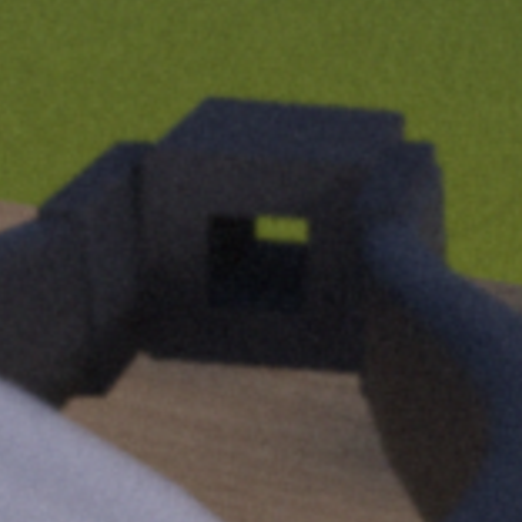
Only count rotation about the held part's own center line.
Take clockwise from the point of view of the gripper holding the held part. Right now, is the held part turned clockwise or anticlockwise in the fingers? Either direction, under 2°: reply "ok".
clockwise

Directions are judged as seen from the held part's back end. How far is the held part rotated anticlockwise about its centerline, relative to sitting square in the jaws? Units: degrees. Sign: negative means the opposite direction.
-4.6

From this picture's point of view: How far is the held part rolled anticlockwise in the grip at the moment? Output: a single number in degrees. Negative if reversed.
-4.6
